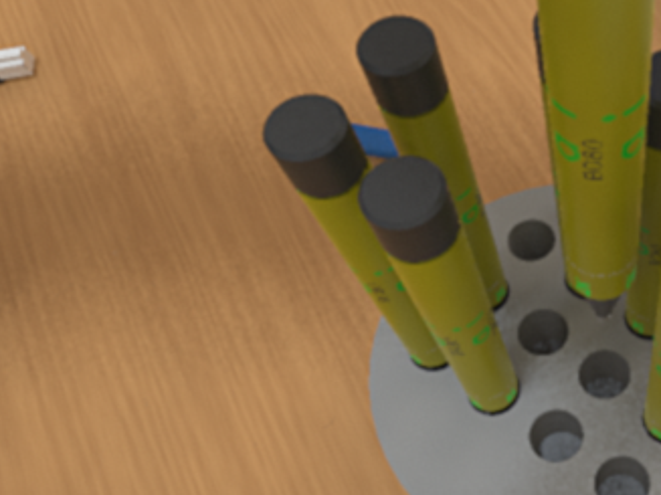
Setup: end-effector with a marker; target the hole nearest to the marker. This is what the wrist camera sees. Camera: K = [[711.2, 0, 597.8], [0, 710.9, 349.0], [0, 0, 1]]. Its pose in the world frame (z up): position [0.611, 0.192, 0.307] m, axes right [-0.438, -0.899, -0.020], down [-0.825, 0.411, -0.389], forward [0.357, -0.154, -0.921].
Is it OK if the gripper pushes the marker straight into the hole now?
Yes. It's lined up and straight, so guide it straight in.
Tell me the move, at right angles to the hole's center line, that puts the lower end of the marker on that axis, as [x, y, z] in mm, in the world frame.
[-0.4, 0.3, 0.0]
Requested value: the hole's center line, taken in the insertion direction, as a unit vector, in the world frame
[0.00, 0.00, -1.00]
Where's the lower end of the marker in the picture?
(603, 321)
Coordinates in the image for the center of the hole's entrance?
(604, 374)
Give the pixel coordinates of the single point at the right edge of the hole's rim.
(631, 373)
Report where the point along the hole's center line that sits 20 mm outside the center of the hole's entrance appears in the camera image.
(603, 351)
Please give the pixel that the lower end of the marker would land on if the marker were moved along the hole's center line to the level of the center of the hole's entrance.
(604, 372)
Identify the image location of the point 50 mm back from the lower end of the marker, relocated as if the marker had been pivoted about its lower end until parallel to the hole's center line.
(600, 223)
